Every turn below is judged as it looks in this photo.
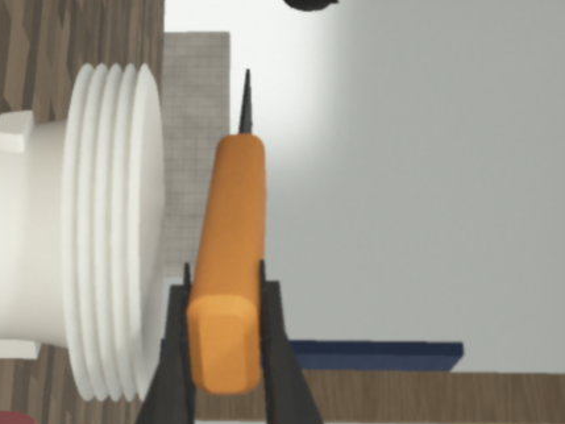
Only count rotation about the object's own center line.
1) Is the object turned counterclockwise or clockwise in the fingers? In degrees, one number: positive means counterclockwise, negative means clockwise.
0
